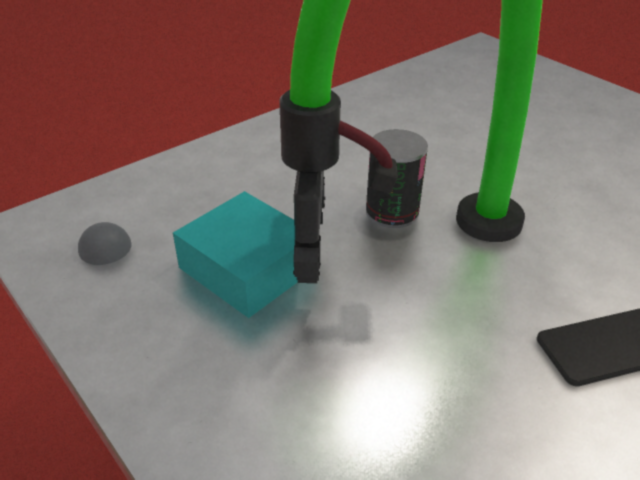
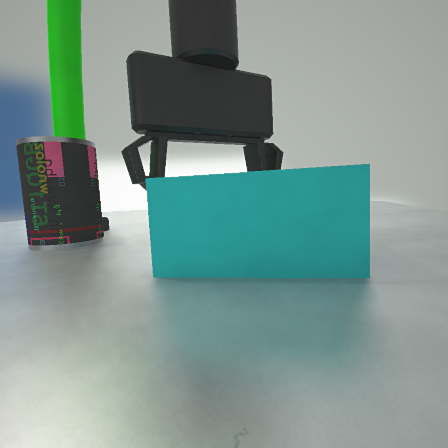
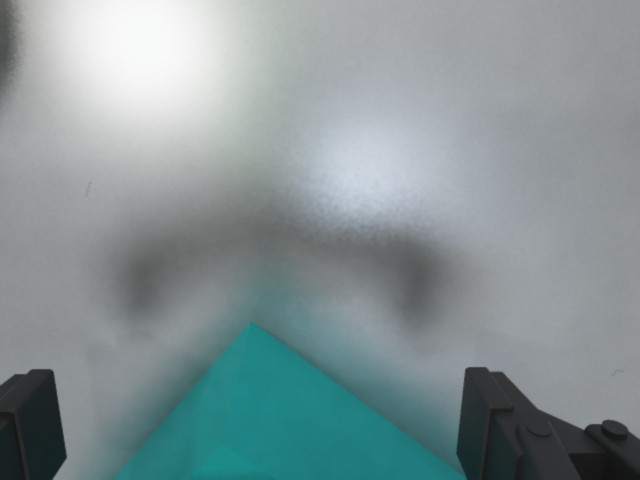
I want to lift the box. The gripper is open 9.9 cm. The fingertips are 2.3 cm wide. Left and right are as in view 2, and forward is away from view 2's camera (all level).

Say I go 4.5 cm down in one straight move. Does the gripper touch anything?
Yes.
